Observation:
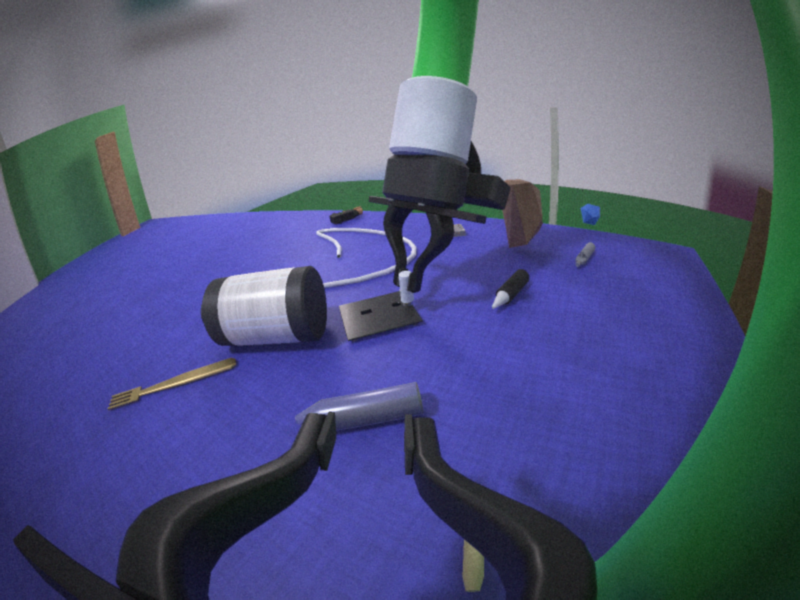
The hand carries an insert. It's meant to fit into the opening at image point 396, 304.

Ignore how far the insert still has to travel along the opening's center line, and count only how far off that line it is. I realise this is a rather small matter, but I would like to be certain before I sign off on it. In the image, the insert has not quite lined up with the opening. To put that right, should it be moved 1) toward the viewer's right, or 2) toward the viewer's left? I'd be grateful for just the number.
2

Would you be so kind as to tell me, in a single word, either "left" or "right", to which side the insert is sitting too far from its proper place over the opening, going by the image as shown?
right

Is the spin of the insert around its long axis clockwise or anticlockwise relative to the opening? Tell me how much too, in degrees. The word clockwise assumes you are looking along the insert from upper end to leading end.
Unclear from this view: probably between 6 degrees clockwise and 43 degrees anticlockwise. A closer look or another angle would help.

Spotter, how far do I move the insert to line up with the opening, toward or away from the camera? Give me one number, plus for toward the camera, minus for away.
-4.5 mm

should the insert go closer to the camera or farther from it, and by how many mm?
farther from the camera, 4.5 mm

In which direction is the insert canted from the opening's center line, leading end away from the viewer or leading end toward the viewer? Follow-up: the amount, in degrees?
7 degrees away

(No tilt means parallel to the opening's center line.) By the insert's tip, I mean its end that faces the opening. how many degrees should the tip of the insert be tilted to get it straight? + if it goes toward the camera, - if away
+7°

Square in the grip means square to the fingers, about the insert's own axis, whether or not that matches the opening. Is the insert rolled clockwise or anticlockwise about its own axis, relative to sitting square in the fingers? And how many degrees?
Hard to tell from this view: somewhere between 65 degrees clockwise and 16 degrees clockwise. A closer look or another angle would help.

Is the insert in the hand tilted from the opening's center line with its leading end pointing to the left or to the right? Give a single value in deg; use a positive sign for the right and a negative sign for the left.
-2

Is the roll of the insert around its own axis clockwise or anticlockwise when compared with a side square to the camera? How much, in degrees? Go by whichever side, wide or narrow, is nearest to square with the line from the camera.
Can't tell exactly from this view: probably between 6 degrees clockwise and 43 degrees anticlockwise. I'd look again from closer, or from another side.

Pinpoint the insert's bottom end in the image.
[407, 304]

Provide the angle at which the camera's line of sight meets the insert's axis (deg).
52

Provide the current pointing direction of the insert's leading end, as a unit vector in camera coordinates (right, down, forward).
[0.08, 0.79, 0.60]

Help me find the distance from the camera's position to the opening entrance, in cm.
29.4 cm

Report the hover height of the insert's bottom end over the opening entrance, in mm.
1.2

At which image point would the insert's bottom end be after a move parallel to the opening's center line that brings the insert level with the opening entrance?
[407, 305]
